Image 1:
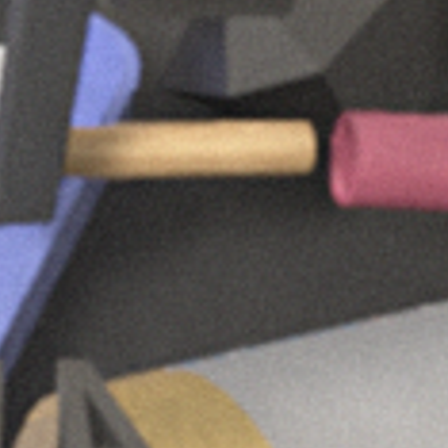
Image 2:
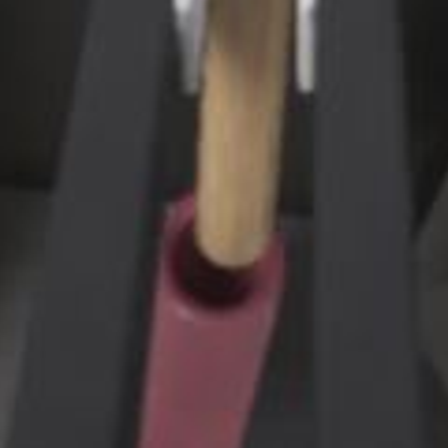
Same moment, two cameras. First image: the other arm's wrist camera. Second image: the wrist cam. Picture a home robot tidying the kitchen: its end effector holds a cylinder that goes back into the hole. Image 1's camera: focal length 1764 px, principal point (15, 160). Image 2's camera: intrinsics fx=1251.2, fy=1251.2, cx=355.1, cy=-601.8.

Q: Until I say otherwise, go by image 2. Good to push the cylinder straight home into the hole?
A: Not yet. Swing the cylinder's tail end 6 degrees right, pivoting on its tip. Move the cylinder 1 mm left and 1 mm away from the camera. Then push it straight in.
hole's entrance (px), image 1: (343, 158)
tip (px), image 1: (305, 147)
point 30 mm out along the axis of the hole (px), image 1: (155, 148)
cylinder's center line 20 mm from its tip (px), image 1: (181, 150)
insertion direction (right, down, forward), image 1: [0.99, 0.05, 0.10]
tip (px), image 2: (234, 226)
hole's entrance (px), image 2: (220, 251)
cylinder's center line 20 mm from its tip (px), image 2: (243, 96)
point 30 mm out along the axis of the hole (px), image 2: (264, 62)
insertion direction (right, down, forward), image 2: [-0.19, 0.90, 0.40]
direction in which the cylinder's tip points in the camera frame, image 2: [-0.08, 0.91, 0.40]
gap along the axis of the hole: 6 mm
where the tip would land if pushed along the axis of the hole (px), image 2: (225, 264)
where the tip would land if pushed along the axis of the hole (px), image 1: (344, 149)
